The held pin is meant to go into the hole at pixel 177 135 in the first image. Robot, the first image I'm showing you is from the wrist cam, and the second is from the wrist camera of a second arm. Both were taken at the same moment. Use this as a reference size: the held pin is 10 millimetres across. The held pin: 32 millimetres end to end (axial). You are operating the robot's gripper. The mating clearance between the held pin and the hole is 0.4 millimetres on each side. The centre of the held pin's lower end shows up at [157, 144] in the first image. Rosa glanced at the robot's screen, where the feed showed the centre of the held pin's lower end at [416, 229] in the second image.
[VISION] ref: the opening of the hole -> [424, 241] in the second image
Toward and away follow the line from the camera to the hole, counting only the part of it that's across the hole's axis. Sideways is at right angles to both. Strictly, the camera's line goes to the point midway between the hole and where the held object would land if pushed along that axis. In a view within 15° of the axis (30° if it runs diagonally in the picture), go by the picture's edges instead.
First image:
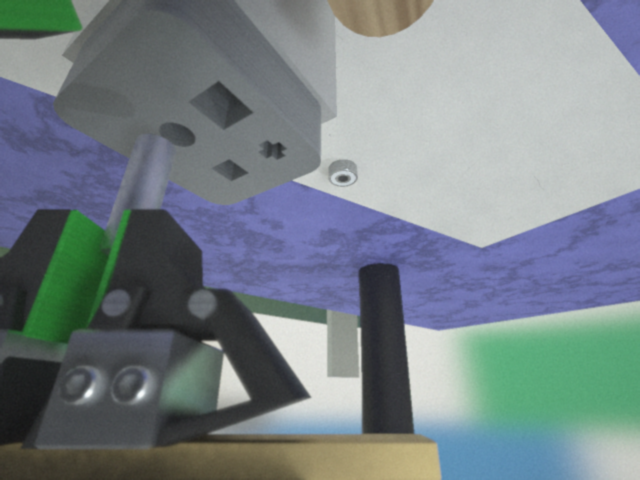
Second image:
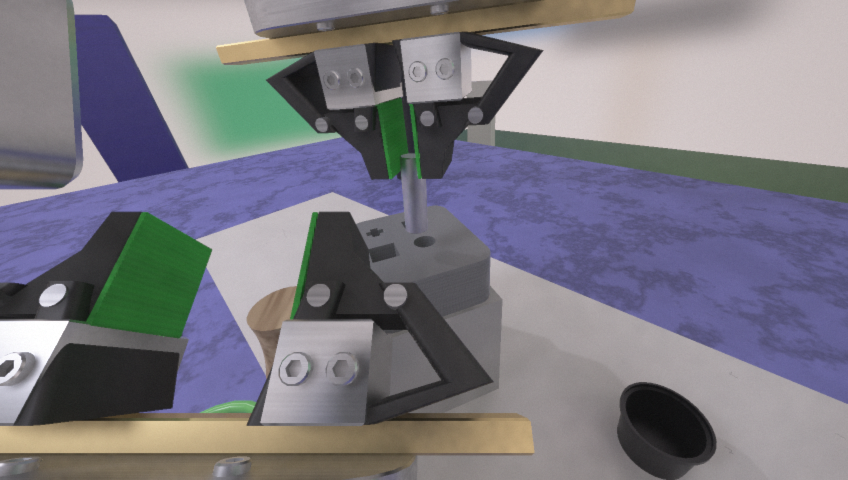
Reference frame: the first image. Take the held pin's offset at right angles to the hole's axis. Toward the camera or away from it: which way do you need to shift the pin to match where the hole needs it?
Away

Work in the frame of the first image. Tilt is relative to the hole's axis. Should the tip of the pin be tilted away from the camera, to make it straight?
Yes

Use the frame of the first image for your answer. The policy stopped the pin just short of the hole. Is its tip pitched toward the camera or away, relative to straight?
Its tip is pitched toward the camera.

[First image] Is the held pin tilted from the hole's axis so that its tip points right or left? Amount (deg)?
0°
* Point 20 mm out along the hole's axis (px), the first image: [163, 188]
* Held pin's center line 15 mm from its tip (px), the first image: [142, 191]
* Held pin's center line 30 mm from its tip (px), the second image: [412, 161]
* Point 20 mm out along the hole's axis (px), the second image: [420, 203]
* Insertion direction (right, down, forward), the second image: [0.09, 0.87, 0.49]
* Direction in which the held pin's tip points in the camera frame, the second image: [0.03, 0.89, 0.45]
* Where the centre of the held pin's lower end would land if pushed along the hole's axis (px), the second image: [419, 251]
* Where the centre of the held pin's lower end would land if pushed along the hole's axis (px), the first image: [166, 114]
